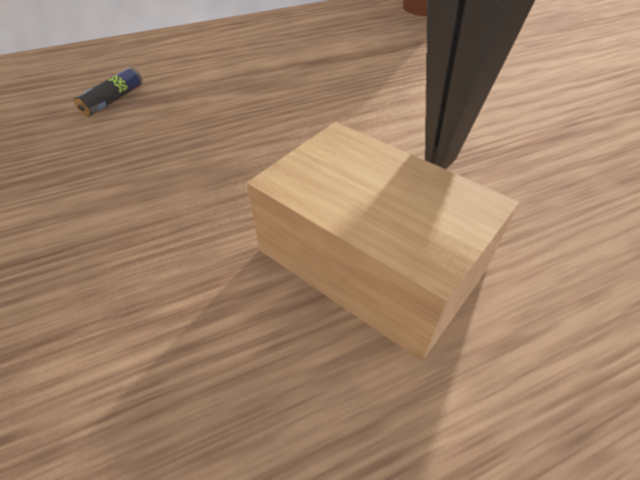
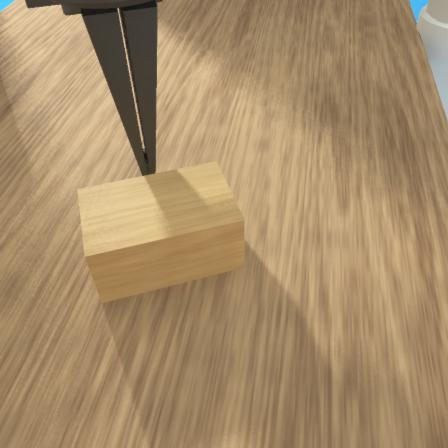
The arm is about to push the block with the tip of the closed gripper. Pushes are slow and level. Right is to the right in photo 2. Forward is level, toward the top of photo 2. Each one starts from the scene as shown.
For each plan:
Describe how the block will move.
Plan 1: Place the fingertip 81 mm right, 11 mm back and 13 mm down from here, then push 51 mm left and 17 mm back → It slides, and turns counterclockwise by about 5° (seen from above).
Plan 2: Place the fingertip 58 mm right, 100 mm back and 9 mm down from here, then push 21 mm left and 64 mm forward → It slides, and turns counterclockwise by about 45° (seen from above).
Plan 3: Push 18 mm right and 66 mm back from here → It slides along with almost no turn.
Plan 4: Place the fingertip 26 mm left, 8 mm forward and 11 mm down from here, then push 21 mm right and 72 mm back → It slides, and turns counterclockwise by about 35° (seen from above).
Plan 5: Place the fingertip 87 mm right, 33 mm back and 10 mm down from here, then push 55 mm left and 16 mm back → It slides along with almost no turn.
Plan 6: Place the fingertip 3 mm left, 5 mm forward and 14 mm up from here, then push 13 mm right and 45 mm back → It slides along with almost no turn.
